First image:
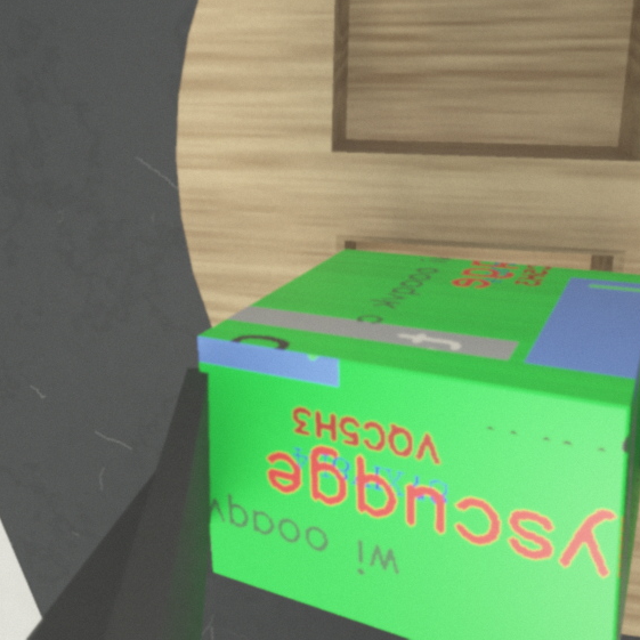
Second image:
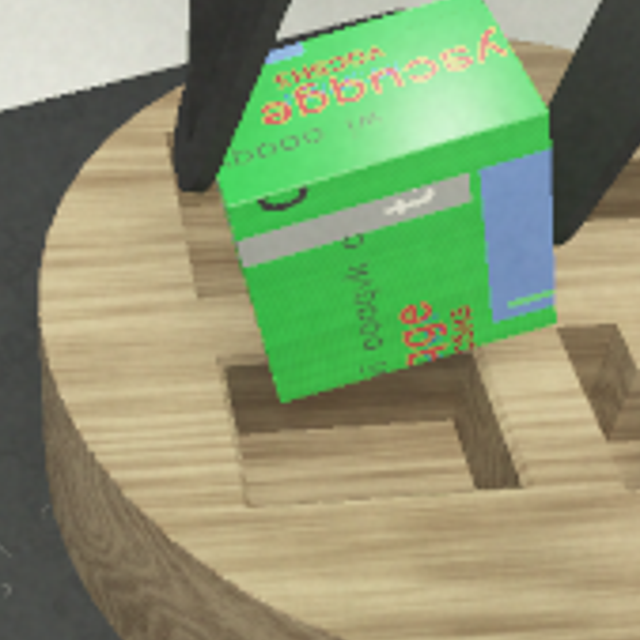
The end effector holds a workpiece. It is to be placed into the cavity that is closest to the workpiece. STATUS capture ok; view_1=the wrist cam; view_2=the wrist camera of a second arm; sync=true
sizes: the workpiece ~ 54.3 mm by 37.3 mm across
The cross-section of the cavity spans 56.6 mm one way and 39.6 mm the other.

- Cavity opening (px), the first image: (468, 336)
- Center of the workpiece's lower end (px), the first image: (483, 358)
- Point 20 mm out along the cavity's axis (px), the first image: (470, 371)
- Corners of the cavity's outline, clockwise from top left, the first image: (343, 242), (615, 258), (596, 432), (339, 404)
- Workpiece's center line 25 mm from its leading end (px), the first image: (445, 415)
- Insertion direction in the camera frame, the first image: [0.24, -0.22, 0.94]
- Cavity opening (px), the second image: (369, 419)
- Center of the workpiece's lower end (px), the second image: (391, 298)
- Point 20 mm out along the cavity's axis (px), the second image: (383, 353)
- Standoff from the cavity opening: 29.0 mm
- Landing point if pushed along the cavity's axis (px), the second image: (370, 396)
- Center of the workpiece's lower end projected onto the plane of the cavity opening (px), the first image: (478, 308)

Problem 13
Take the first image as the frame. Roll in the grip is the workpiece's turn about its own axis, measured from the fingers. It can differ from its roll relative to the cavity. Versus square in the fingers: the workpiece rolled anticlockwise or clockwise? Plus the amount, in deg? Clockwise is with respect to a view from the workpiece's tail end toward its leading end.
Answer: 3.2 deg anticlockwise

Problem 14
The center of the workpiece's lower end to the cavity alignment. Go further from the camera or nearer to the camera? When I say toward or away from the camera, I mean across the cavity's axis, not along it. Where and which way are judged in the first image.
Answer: Further

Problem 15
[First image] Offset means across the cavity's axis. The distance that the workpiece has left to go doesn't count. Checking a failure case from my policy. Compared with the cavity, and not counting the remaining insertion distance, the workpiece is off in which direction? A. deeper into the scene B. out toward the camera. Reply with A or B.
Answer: B

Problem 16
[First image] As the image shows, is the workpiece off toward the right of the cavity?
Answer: Yes

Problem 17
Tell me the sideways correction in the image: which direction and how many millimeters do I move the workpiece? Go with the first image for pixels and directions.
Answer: Left, 2.6 mm

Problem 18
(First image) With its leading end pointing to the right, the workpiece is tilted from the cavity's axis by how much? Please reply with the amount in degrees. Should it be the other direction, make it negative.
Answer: 15.7

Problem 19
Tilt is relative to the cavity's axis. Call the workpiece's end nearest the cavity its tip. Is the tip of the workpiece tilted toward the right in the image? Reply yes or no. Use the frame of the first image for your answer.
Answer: yes

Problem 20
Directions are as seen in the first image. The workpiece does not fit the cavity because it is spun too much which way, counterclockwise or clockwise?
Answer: counterclockwise
